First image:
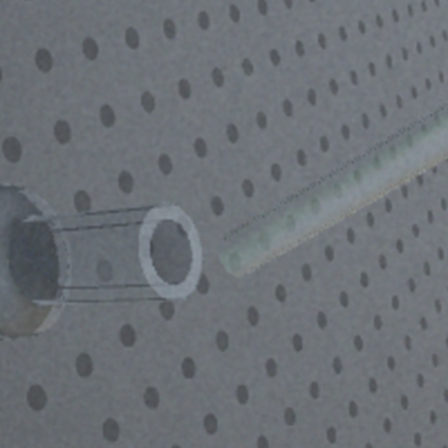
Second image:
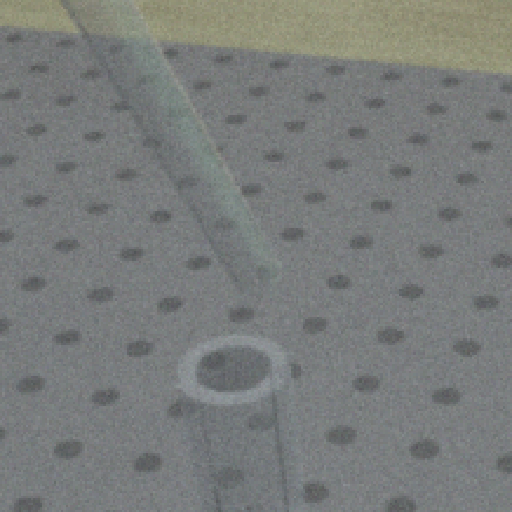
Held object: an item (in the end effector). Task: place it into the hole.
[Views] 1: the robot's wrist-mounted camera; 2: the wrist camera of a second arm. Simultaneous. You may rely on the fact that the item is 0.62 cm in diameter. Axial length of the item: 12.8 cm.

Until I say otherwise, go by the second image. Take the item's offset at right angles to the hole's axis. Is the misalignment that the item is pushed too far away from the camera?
No
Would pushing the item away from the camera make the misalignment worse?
No
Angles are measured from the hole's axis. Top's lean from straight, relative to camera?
13° toward the camera.
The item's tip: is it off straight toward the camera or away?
Away, by 13°.
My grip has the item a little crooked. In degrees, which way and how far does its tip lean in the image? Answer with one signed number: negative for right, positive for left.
-17°
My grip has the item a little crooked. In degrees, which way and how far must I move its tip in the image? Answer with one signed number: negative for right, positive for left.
17°
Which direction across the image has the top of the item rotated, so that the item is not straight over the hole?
Left
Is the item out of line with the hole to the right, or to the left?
right
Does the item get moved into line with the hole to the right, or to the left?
left
